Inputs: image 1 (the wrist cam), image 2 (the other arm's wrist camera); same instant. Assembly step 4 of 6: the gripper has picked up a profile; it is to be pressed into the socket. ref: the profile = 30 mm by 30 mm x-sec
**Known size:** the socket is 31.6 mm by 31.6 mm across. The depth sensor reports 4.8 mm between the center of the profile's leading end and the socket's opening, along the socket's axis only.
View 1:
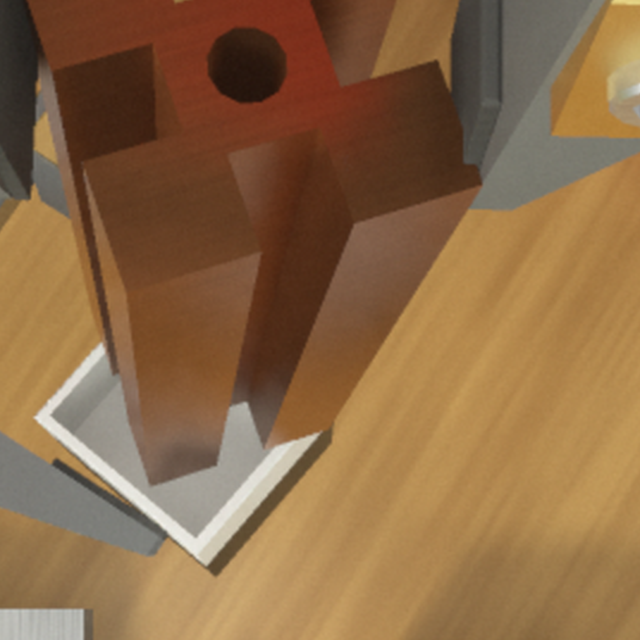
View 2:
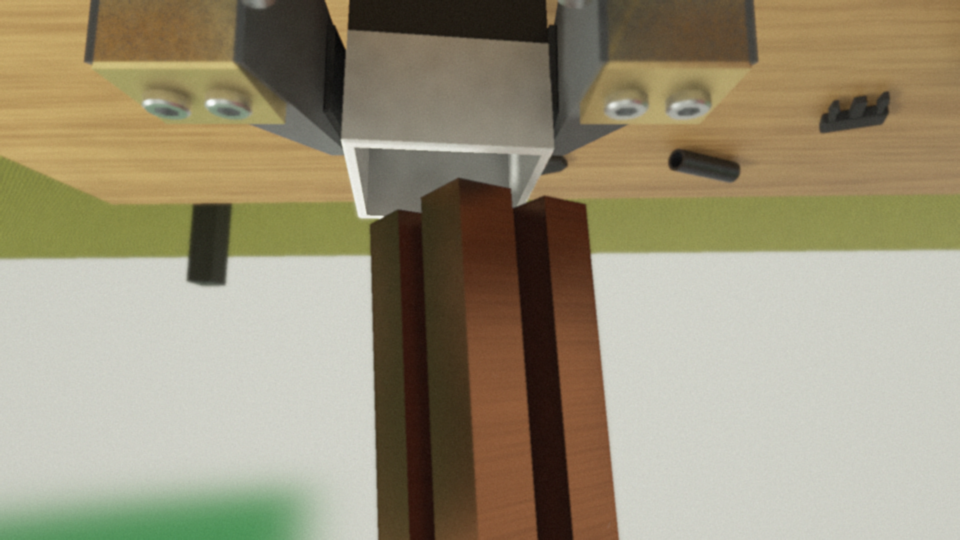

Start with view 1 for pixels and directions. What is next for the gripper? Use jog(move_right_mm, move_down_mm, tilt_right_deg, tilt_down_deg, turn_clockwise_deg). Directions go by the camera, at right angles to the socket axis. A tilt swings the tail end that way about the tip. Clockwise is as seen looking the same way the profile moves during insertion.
jog(-4.3, 4.5, -5, 0, -31)
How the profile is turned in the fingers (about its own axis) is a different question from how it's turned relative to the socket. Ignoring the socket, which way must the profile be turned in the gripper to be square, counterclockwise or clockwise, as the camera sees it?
It must be turned clockwise in the gripper.
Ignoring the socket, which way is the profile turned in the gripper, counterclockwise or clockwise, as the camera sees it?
It's turned counterclockwise in the gripper.
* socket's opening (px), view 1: [185, 404]
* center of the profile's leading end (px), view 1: [210, 370]
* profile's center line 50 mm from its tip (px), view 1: [221, 282]
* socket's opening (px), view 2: [443, 189]
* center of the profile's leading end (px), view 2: [475, 214]
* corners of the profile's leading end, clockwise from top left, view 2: [369, 223], [458, 177], [586, 203], [487, 239]
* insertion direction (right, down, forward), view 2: [-0.01, -0.96, 0.27]
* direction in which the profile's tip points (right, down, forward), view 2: [-0.06, -0.98, 0.19]
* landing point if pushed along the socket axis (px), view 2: [475, 190]
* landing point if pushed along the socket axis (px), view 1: [212, 377]
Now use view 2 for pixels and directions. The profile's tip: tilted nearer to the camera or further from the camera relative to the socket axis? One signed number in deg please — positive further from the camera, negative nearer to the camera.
-5
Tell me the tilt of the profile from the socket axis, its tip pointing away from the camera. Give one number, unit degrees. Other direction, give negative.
-5
